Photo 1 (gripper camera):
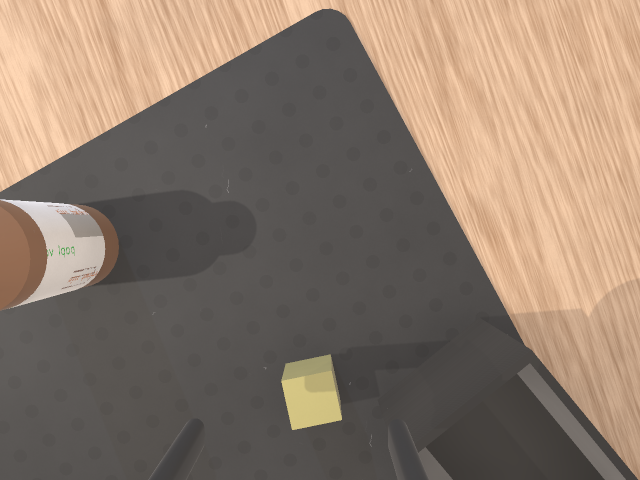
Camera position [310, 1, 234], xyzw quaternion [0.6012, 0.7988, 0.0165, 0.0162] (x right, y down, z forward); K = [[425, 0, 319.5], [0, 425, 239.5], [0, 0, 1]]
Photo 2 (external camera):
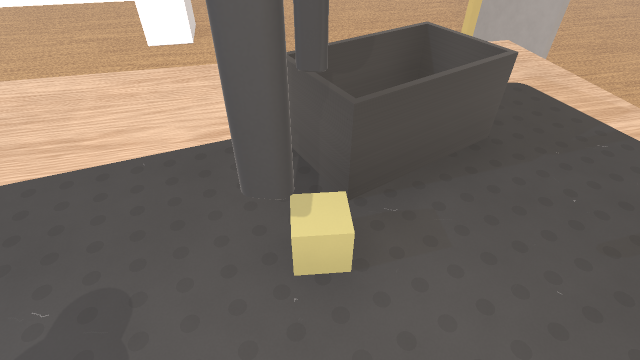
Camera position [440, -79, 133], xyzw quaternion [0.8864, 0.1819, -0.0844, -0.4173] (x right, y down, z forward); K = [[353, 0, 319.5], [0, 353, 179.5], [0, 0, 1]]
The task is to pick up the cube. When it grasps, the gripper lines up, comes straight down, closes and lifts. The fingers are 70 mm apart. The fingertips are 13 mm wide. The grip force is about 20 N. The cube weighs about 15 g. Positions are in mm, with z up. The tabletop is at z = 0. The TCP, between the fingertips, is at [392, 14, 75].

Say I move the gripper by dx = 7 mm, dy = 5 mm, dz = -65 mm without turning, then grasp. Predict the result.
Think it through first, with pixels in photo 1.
Open fingertips: [244, 388] and [375, 388]
Their height above the table: 10 mm
Way in: clear.
The fingers overlap it by 15 mm from their tips.
Width at the pads: 26 mm
Once gripped, the pads press on it about 10° from head-on.
Weight: about 15 g
Center of mass: [312, 390], 0 mm horizontally from the middle of where it's gripped
The pads can hold that.
Answer: It's held firmly, and lifts cleanly.

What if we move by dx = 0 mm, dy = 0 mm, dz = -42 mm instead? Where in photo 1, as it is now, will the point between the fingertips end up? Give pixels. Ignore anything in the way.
[301, 390]

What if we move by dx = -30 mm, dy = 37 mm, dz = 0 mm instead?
[411, 387]
